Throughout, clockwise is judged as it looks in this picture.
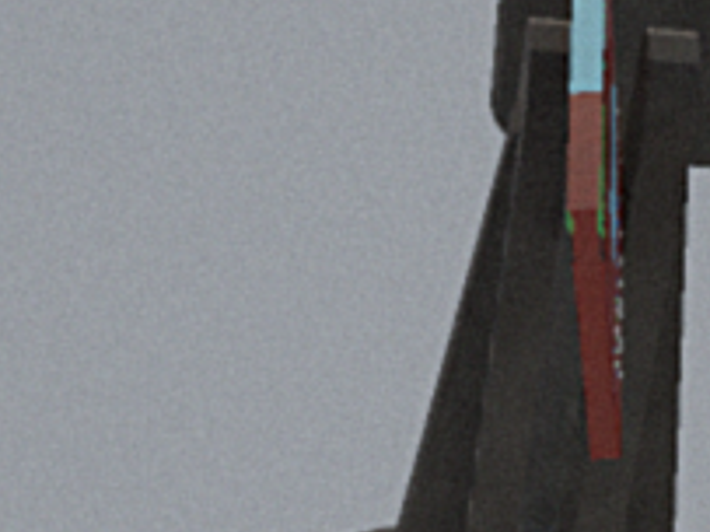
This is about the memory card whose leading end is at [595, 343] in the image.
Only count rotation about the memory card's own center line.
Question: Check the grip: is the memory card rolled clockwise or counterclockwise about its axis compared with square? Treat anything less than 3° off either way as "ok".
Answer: Counterclockwise

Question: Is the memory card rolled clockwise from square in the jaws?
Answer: No
